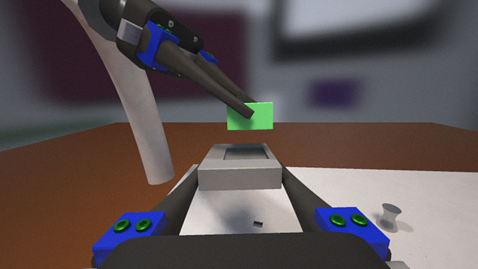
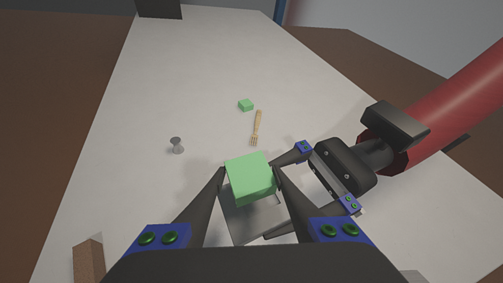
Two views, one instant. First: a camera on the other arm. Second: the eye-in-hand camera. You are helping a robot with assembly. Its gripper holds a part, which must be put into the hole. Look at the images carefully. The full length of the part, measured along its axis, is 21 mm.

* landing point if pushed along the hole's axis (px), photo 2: (249,192)
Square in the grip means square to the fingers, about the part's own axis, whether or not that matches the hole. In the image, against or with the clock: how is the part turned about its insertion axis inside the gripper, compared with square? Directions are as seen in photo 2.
against the clock
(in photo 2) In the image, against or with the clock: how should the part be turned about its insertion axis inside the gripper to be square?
with the clock
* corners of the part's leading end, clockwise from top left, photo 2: (227,173), (260,162), (274,193), (237,207)
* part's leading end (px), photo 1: (250,127)
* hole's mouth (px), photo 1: (245,152)
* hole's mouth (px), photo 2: (256,194)
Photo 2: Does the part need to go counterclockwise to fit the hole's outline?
Yes
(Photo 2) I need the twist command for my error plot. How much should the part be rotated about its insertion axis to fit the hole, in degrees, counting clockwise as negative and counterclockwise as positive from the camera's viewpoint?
4°
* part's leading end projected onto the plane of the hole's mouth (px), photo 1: (250,150)
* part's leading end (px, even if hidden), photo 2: (249,182)
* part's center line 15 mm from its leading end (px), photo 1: (249,110)
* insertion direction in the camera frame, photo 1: [0.02, 0.98, 0.18]
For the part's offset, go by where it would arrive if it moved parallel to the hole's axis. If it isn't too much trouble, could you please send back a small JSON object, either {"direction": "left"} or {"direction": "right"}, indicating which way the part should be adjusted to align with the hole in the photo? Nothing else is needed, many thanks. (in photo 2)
{"direction": "right"}
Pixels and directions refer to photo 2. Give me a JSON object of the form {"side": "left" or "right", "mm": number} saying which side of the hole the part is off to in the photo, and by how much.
{"side": "left", "mm": 7.4}
